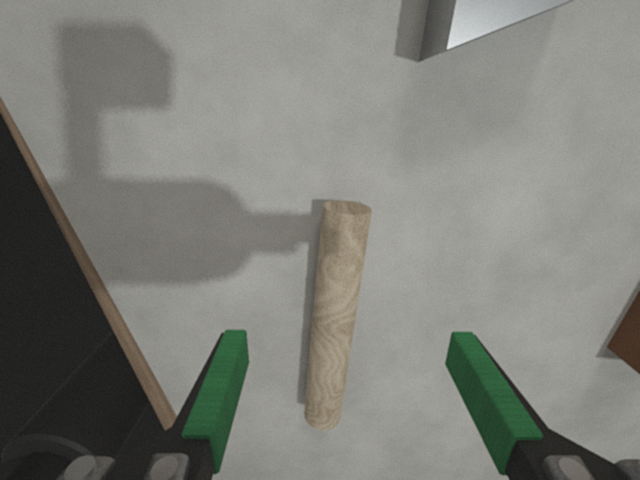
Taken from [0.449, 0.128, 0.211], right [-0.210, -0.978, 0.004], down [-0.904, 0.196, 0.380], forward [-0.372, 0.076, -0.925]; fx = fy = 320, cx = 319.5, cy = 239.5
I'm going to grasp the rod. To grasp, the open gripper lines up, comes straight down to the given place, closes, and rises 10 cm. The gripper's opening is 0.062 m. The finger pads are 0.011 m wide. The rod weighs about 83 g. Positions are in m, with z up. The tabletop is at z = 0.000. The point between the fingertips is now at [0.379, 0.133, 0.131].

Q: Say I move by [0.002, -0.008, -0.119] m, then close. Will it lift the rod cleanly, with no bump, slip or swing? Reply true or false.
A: true

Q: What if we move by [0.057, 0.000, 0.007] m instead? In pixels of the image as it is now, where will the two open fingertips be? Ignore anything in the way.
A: [168, 169] and [443, 173]

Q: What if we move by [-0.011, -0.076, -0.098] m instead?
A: [411, 224] and [516, 225]

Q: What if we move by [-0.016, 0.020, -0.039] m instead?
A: [234, 321] and [372, 322]

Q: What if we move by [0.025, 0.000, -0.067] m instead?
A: [261, 207] and [391, 209]
